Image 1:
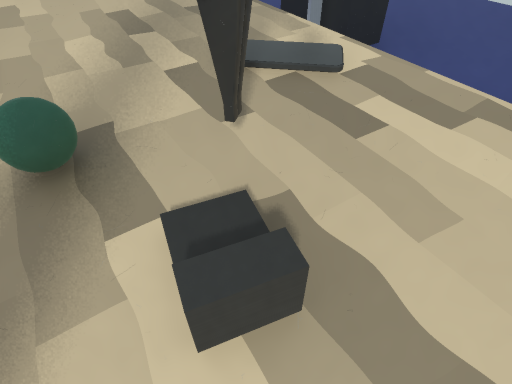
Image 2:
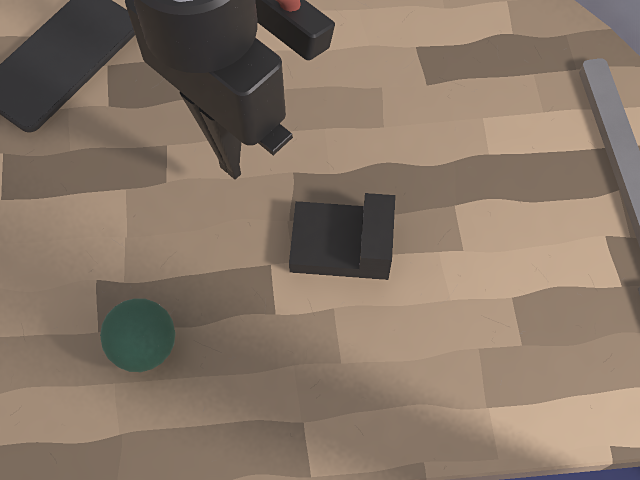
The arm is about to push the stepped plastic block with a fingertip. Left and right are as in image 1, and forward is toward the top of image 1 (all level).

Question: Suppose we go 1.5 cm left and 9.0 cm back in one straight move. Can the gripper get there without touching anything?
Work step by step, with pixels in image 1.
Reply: Path of the gripper's tip: (233, 115) to (195, 207)
Height above the table: 4.0 cm to 4.0 cm
Nothing is in the way.
Answer: Yes
